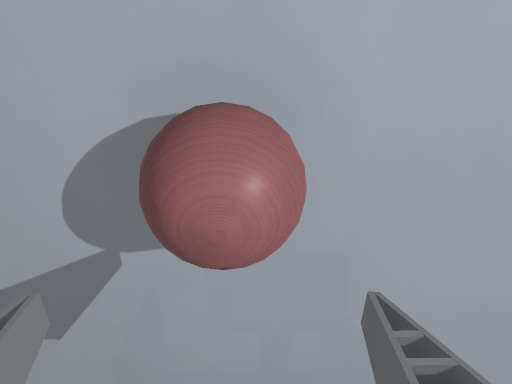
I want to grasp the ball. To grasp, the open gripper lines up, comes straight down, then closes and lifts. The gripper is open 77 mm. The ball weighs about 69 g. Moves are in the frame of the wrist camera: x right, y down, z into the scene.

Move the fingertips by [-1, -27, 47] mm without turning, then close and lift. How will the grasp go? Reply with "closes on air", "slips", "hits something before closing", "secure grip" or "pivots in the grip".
secure grip

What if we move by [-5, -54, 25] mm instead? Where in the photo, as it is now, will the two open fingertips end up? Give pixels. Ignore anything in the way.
[73, 106] and [325, 108]

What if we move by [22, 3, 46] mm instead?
[175, 278] and [389, 278]
